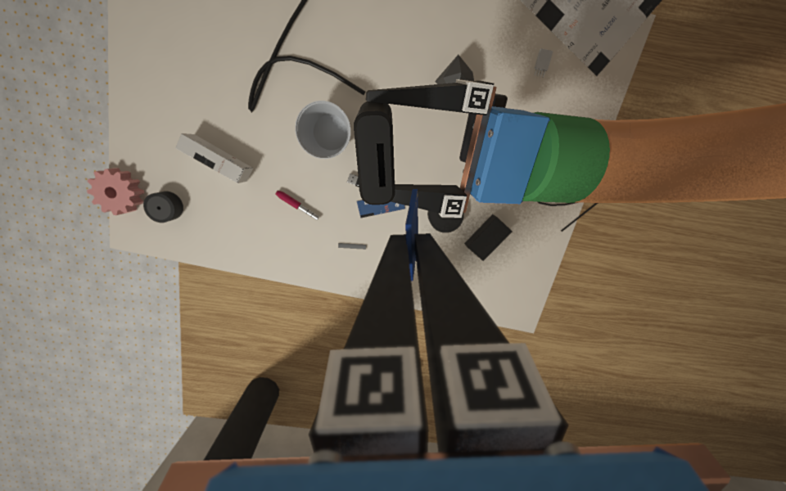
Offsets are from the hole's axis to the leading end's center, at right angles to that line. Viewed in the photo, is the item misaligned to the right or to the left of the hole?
Right
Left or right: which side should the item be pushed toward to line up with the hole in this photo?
left
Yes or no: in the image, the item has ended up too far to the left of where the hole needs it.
No
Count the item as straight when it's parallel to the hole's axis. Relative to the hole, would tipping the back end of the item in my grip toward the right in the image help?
Yes
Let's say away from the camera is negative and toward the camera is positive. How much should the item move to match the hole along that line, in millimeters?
+4.1 mm
